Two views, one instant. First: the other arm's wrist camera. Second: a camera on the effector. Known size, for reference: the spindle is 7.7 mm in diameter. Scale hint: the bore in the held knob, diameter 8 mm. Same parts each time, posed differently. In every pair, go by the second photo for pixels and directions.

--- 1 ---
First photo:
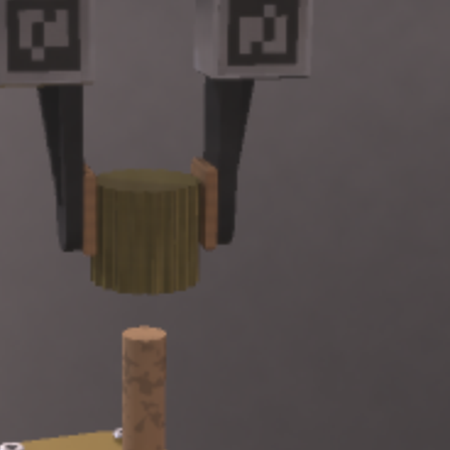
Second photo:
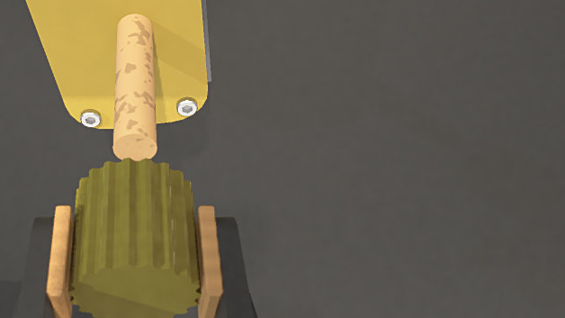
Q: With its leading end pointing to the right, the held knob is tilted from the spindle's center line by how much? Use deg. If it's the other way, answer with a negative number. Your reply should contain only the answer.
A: 0
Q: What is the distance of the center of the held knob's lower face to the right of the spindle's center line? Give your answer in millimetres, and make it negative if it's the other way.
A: 0.0
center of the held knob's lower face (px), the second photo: (134, 195)

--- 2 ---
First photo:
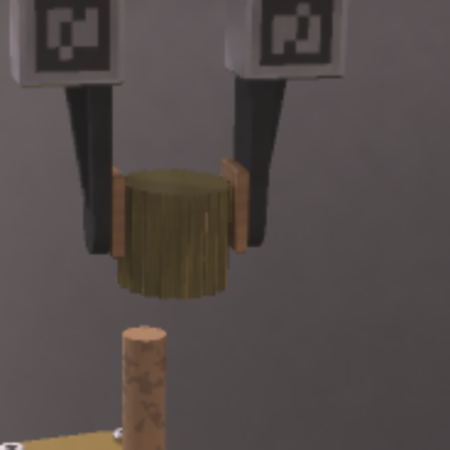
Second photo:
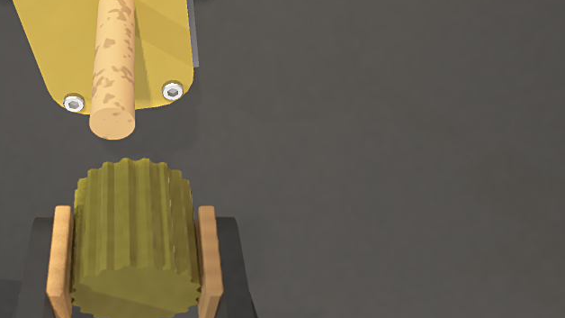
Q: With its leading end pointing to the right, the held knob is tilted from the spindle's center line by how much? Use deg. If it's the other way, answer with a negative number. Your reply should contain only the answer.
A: -1
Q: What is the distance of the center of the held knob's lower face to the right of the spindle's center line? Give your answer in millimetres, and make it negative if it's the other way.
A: 3.7
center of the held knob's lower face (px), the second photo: (133, 194)

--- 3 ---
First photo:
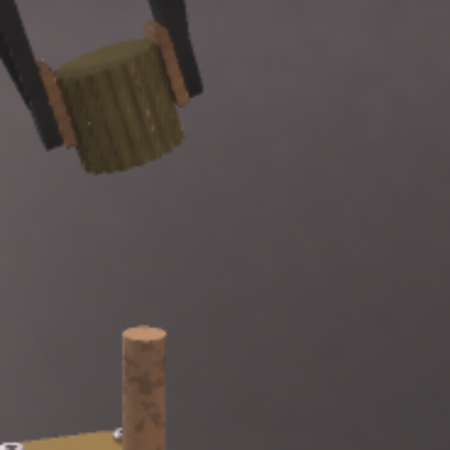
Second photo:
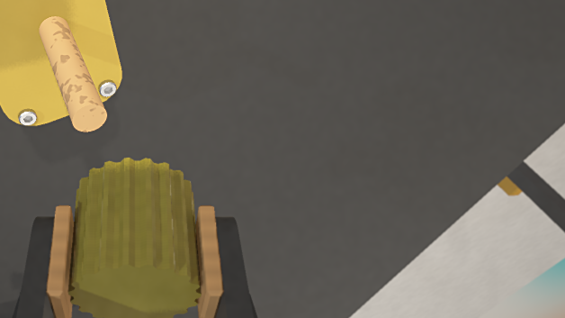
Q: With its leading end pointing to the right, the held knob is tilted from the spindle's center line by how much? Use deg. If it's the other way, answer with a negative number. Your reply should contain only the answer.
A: 19
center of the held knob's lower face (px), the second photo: (134, 195)

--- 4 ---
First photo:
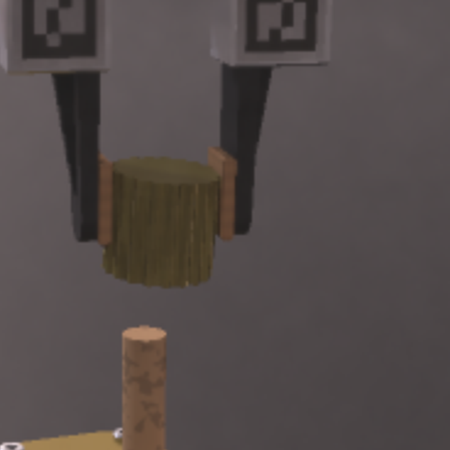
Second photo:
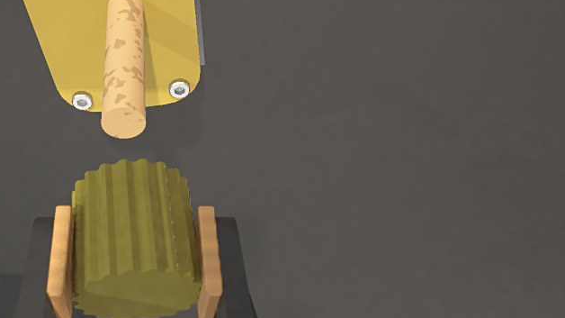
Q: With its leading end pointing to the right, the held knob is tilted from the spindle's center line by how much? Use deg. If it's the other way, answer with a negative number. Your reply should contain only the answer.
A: -4
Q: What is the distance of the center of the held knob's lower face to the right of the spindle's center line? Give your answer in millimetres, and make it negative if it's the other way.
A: 1.4
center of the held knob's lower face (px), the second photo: (130, 193)
